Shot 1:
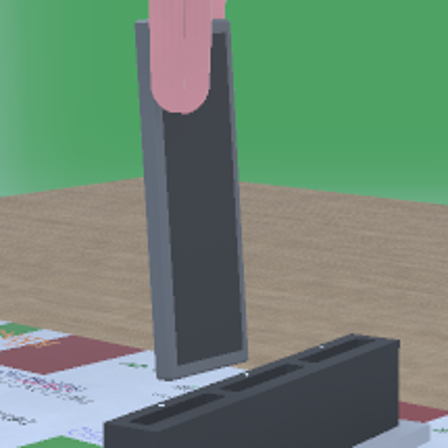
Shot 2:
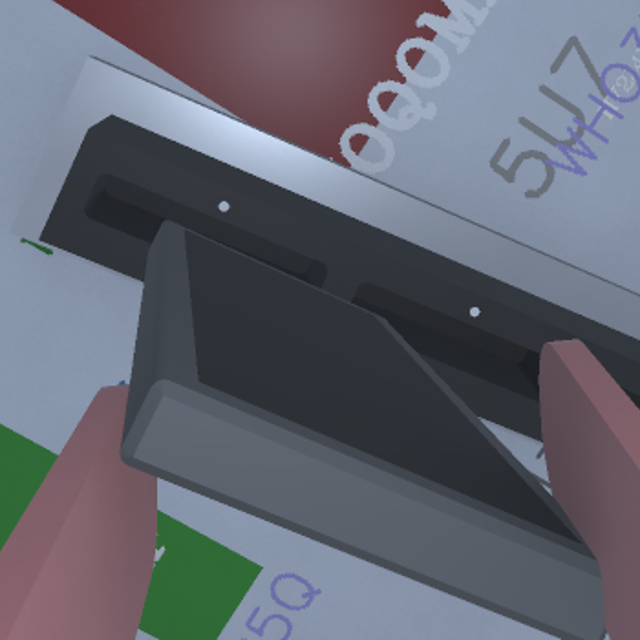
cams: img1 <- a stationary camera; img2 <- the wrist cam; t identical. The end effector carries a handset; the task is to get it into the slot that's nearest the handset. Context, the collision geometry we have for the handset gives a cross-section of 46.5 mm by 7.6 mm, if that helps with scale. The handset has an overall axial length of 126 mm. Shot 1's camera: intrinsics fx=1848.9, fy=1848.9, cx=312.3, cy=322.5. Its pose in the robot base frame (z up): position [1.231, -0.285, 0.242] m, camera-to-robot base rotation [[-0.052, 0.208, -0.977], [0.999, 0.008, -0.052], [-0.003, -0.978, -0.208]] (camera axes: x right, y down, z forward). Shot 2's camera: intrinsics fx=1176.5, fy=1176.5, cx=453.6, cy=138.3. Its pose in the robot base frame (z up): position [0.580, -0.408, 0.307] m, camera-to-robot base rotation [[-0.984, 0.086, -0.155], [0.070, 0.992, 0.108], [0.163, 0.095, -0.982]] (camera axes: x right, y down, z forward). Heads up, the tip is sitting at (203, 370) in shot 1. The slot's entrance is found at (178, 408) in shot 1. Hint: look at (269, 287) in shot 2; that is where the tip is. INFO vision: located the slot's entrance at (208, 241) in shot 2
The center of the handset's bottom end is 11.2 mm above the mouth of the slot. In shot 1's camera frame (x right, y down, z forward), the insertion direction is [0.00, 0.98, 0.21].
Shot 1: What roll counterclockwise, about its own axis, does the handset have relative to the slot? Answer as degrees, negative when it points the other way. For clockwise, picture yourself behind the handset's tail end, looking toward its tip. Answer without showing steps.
-2

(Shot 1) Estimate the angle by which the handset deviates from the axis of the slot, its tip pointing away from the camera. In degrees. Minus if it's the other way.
-5

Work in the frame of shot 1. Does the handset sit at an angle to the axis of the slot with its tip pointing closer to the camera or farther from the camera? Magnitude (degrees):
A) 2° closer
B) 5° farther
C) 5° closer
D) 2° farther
C

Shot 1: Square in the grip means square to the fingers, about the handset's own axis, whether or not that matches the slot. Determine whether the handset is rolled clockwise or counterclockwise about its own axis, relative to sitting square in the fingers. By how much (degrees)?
Clockwise, 31°

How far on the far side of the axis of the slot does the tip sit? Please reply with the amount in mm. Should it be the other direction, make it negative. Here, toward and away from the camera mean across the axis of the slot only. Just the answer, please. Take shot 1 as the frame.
+10

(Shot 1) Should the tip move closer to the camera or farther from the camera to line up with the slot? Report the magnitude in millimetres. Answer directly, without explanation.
Closer, 10 mm

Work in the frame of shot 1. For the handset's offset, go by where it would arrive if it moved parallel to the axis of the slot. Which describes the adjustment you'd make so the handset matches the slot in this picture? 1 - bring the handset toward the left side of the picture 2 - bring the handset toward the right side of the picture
1

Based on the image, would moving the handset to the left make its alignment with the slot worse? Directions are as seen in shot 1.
No

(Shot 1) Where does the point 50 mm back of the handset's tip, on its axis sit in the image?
(195, 233)

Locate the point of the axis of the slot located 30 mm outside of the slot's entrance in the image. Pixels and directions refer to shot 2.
(200, 272)

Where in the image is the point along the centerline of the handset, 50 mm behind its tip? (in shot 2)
(297, 342)

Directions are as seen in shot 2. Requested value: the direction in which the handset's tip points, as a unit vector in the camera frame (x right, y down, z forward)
[-0.23, -0.04, 0.97]

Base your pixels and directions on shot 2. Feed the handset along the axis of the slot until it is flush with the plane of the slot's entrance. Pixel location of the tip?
(269, 275)

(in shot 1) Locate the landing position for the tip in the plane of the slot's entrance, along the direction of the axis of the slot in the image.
(204, 401)
